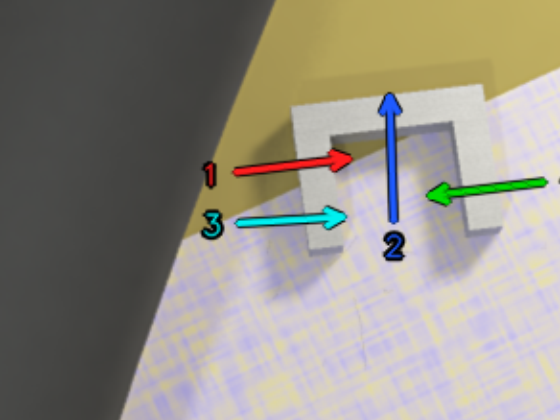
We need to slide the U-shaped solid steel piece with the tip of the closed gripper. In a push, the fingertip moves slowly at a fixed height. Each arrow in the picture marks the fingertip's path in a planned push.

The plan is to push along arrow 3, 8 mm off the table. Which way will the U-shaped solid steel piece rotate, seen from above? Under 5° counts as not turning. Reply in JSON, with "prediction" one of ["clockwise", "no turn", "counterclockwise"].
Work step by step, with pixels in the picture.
The push goes from (238, 223) to (342, 217).
In the picture, it goes mostly right.
The center of mass is at (393, 154).
The push's line passes below the center of mass.
Pushing right, below the center of mass, turns it counterclockwise.
Answer: {"prediction": "counterclockwise"}
